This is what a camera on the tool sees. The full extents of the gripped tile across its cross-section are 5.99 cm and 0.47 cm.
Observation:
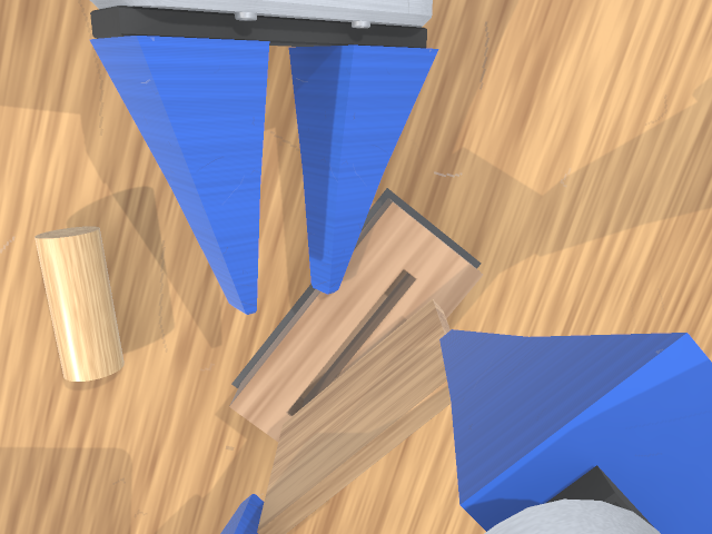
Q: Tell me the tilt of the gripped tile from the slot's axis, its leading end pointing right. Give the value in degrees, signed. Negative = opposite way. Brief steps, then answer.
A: Leading end at (360, 368)
30 mm back along its center line: (360, 419)
If it were straight, that would be at (362, 408)
The difference has a component of 2.7 px left
At about 4.0 px/mm, that's 2.7 / 4.0 = 0.7 mm
Its rear end leans asin(0.7 / 30) = 1° that way, so its leading end points right
=> +1

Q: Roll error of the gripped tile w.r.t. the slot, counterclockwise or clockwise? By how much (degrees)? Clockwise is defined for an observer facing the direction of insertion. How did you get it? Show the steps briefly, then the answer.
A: Across its leading end, its midline runs from (288, 428) to (437, 304)
Matched to the slot, that would run from (300, 438) to (425, 293)
So it's rolled about 9° clockwise
=> clockwise, 9°

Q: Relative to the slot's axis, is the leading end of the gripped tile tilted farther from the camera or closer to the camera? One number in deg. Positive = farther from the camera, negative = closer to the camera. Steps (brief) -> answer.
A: Leading end at (360, 368)
30 mm back along its center line: (360, 419)
If it were straight, that would be at (362, 408)
The difference has a component of 11.3 px farther from the camera
At about 3.78 px/mm, that's 11.3 / 3.78 = 3.0 mm
Its rear end leans asin(3.0 / 30) = 6° that way, so its leading end points closer to the camera
=> -6

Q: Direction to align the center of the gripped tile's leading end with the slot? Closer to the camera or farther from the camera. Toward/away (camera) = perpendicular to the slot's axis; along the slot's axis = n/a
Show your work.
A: Leading end at (360, 368), slot at (350, 347)
Gap along the axis ≈ 15.0 mm
Pushed straight in, it lands at (359, 353)
Its miss has a component of 6.1 px farther from the camera
Scale that way ≈ 3.0 px/mm
Offset = 6.1 / 3.0 = 2.0 mm
=> closer

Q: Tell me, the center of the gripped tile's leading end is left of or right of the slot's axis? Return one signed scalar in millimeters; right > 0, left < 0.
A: +2.9

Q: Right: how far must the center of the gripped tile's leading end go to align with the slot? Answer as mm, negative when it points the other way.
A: -2.9
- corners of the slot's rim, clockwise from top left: (403, 269), (416, 279), (299, 421), (287, 412)
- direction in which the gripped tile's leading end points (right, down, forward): [0.01, -0.27, 0.96]
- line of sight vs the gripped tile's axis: 25°
